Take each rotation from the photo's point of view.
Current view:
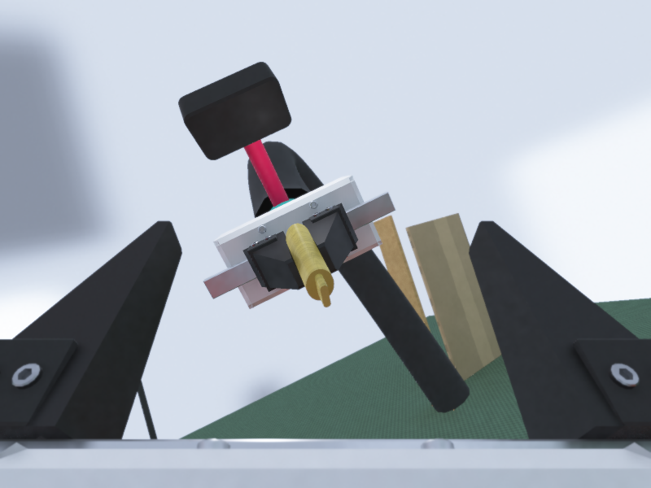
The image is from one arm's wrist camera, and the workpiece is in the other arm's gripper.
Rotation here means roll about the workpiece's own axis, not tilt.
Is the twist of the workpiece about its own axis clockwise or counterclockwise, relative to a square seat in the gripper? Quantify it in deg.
11° clockwise
